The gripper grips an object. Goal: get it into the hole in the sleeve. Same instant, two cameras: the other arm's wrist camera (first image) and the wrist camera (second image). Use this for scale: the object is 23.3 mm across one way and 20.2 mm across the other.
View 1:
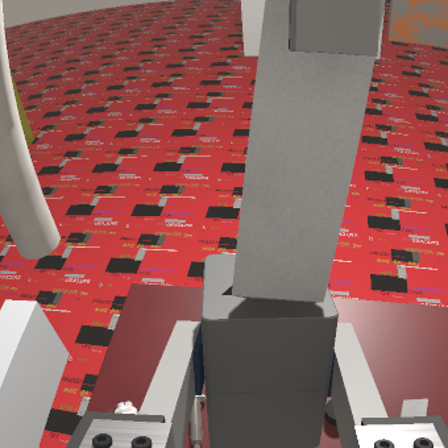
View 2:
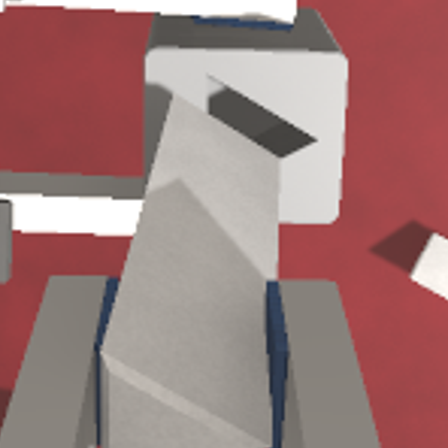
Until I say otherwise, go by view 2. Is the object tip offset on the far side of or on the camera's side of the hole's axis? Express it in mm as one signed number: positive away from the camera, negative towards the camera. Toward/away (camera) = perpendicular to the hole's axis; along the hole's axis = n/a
+1

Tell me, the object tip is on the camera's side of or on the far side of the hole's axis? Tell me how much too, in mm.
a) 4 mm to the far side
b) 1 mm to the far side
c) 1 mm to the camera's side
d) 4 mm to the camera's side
b

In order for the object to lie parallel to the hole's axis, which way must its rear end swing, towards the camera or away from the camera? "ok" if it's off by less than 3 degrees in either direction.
towards

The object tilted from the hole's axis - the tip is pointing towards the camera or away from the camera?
towards

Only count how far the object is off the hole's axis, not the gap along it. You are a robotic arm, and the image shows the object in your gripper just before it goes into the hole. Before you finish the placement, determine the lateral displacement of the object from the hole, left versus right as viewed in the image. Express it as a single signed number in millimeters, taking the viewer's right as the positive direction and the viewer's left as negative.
-7 mm

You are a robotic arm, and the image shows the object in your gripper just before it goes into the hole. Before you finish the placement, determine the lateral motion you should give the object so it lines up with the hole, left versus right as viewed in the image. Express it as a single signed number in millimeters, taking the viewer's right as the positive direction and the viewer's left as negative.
+7 mm

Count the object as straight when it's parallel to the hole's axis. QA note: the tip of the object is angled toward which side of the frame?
Right

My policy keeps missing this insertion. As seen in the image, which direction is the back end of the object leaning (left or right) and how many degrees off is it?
Left, 5 degrees
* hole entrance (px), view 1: [265, 281]
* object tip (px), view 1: [275, 288]
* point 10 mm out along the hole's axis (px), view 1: [266, 248]
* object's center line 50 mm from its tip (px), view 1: [306, 96]
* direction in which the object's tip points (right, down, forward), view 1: [-0.11, 0.80, 0.59]
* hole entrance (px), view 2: [244, 138]
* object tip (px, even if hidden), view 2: [208, 150]
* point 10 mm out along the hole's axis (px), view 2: [246, 154]
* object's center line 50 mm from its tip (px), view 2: [185, 282]
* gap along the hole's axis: 2 mm
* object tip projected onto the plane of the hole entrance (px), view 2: [208, 148]
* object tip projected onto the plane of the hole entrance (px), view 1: [275, 293]

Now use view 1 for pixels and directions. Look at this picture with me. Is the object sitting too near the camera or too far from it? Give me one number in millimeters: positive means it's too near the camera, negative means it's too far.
+6 mm

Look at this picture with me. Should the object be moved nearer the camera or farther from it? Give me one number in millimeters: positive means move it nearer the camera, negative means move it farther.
-6 mm
